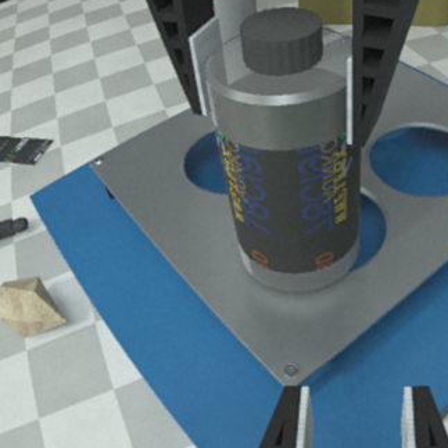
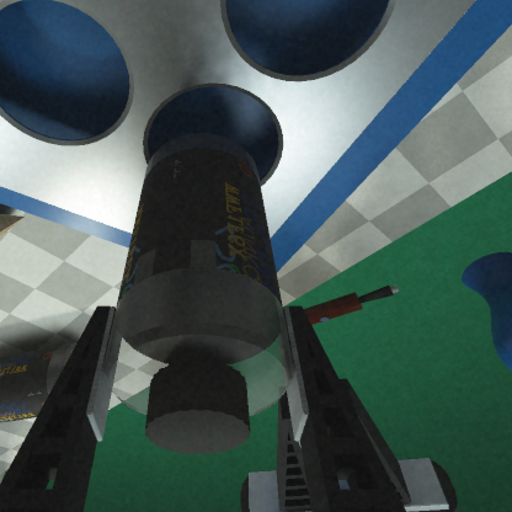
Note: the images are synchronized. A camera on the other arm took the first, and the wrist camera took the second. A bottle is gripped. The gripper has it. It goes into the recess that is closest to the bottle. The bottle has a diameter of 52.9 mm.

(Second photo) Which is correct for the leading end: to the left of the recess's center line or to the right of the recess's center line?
Left
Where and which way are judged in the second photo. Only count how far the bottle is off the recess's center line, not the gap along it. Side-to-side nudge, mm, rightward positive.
5.2 mm
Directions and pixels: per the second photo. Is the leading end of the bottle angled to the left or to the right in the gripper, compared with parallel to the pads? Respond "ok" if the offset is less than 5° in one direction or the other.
ok
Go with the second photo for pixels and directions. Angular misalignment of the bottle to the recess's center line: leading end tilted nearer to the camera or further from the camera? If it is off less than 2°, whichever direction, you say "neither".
neither
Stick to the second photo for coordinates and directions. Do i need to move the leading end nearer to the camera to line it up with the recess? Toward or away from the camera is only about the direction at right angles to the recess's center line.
Yes
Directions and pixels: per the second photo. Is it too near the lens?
No
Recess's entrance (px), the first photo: x=323, y=224
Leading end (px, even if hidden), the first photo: x=300, y=246
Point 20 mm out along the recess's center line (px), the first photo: x=322, y=193
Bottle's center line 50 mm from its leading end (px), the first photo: x=291, y=160
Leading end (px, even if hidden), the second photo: x=201, y=179
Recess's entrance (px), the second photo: x=213, y=149
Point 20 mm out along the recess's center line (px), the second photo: x=213, y=175
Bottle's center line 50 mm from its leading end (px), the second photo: x=200, y=259
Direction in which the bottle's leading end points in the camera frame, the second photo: [0.00, -0.59, 0.81]
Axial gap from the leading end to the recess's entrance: 0.4 mm
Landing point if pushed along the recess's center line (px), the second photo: x=201, y=179
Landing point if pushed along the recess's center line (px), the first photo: x=300, y=247
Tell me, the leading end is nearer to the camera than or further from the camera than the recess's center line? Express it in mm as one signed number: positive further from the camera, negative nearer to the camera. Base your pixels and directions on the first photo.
-12.9
